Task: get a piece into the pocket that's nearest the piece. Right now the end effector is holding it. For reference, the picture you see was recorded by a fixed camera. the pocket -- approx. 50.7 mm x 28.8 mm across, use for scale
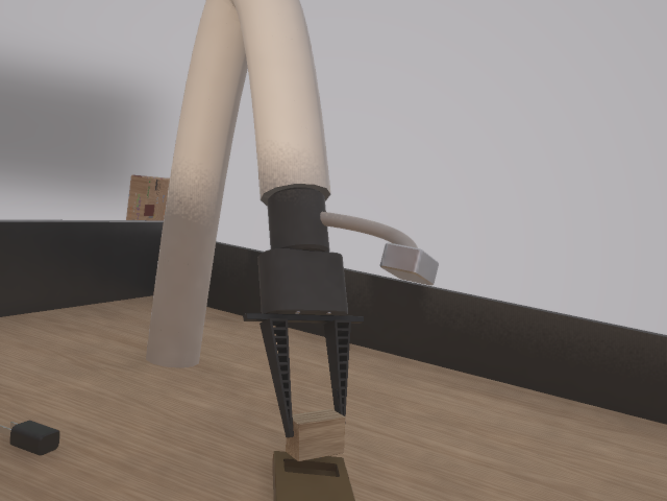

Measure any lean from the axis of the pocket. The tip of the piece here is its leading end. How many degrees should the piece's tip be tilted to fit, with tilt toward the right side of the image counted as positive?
-6.3°
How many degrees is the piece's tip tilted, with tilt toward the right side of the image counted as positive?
6.3°
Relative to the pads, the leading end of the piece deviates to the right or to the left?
Right
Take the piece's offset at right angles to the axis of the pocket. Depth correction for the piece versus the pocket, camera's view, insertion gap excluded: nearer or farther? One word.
nearer
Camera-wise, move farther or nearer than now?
Nearer
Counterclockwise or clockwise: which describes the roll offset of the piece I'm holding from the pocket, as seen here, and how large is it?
Counterclockwise, 24.4°.
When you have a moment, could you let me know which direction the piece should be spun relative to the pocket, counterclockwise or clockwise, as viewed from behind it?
Clockwise
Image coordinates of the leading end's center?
(314, 452)
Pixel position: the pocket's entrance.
(311, 467)
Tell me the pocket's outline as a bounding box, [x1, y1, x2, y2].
[283, 458, 340, 477]
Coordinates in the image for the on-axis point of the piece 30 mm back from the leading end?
(315, 421)
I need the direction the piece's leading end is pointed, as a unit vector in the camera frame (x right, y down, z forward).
[-0.04, 0.99, 0.09]
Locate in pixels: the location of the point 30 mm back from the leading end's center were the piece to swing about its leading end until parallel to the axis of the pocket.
(319, 421)
